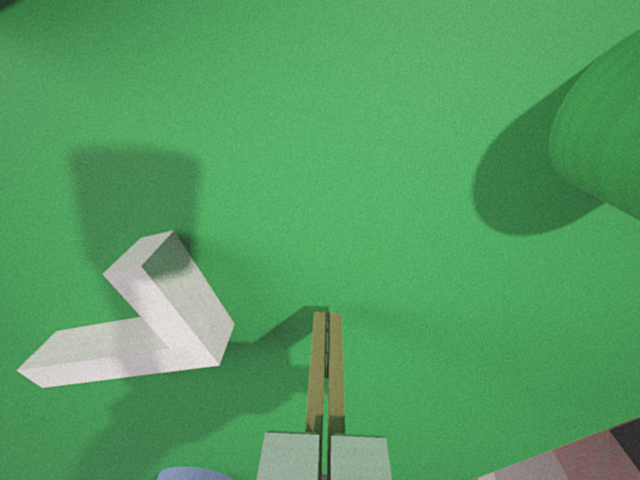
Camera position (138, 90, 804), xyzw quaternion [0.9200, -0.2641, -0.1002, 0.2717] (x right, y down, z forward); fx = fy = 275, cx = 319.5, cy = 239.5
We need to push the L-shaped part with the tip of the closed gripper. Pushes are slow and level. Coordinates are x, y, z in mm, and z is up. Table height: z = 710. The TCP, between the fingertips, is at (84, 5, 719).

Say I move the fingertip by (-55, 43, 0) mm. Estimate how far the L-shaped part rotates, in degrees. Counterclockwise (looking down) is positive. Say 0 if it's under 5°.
8

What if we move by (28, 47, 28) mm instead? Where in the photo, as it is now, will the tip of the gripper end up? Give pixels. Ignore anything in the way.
(319, 265)
